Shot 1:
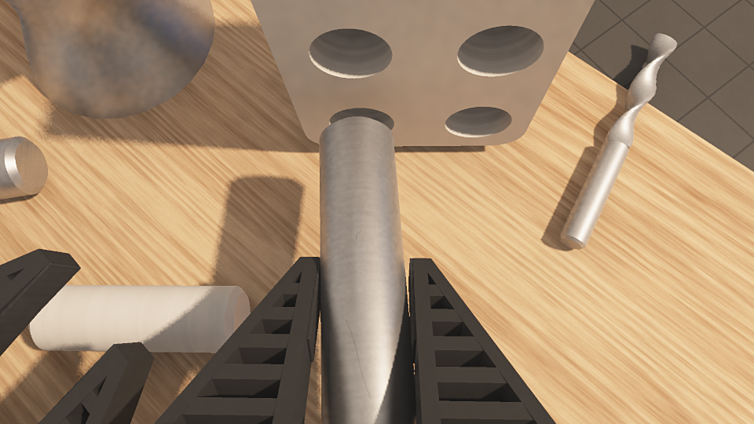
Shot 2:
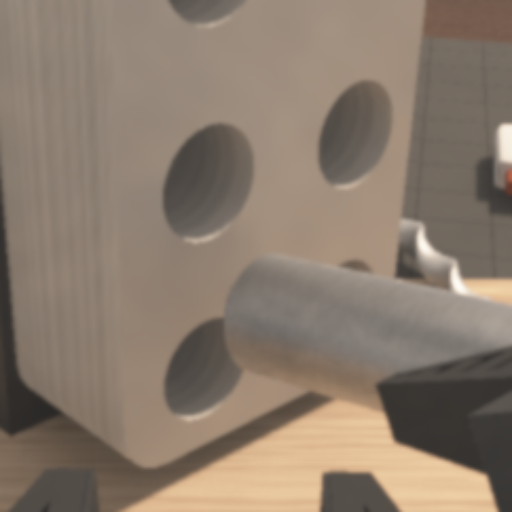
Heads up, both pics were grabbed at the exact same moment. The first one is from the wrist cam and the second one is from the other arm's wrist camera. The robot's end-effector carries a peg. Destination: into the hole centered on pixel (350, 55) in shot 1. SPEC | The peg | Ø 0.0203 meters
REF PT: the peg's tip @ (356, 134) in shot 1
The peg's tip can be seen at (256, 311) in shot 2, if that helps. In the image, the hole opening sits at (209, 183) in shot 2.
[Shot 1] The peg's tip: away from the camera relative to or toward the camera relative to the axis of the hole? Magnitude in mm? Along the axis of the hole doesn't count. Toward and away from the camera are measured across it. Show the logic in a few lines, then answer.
Shot 1: tip at (356, 134), hole at (350, 55)
Shot 2: tip at (256, 311), hole at (209, 183)
Let g be the gap along the axis, d the offset away from shot 1's camera, and s the offset to the right in shot 1
s ≈ 2.1 mm
In shot 1 it looks 20.8 mm out along the axis: 0.82 g + 0.57 d - 0.01 s = 20.8
In shot 2 it looks 16.2 mm across the axis (down is positive): 0.9 d - 0.44 s = 16.2
Solving: g = 12.2 mm, d = 19.0 mm
Final answer: Away, 19.0 mm

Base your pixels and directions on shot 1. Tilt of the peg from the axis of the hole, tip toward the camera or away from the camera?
Away

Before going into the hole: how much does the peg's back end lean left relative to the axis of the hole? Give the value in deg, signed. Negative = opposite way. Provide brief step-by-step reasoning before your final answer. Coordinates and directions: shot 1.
Tip at (356, 134)
50 mm back along its center line: (364, 312)
If it were straight, that would be at (350, 319)
The difference has a component of 12.9 px right
At about 4.2 px/mm, that's 12.9 / 4.2 = 3.1 mm
Its back end leans asin(3.1 / 50) = 4° that way, so its tip points left
Final answer: -4
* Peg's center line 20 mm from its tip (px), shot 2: (350, 335)
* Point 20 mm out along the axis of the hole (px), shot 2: (295, 222)
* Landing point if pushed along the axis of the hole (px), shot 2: (208, 285)
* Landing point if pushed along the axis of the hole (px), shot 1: (357, 95)

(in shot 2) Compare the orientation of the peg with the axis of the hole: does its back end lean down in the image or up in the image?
Up
